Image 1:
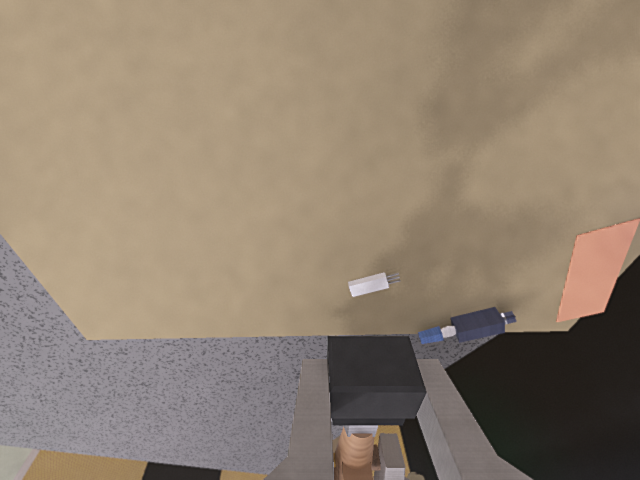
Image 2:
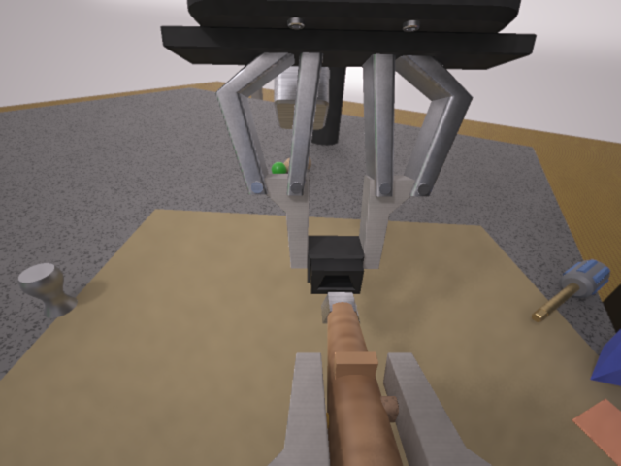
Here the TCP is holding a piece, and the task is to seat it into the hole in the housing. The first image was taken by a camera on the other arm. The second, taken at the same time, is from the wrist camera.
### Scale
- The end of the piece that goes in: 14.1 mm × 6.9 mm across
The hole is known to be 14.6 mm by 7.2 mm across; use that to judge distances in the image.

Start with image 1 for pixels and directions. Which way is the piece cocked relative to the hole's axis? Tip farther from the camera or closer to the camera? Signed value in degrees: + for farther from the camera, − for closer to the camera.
0
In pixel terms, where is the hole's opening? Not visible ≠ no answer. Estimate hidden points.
(364, 401)
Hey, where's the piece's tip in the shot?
(362, 414)
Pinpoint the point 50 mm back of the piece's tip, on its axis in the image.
(351, 465)
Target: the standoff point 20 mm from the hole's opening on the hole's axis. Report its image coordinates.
(358, 428)
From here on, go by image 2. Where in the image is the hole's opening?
(336, 282)
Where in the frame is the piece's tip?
(339, 298)
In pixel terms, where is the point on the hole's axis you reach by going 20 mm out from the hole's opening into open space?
(342, 322)
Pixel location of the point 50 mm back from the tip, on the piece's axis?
(362, 456)
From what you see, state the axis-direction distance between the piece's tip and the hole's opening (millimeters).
8.6 mm
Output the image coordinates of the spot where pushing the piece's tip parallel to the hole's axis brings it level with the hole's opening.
(337, 282)
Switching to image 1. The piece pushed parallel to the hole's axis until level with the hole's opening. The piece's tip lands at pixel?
(365, 402)
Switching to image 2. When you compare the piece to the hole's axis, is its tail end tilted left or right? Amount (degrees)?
0°
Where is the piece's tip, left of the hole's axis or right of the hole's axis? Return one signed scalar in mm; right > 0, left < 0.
0.2
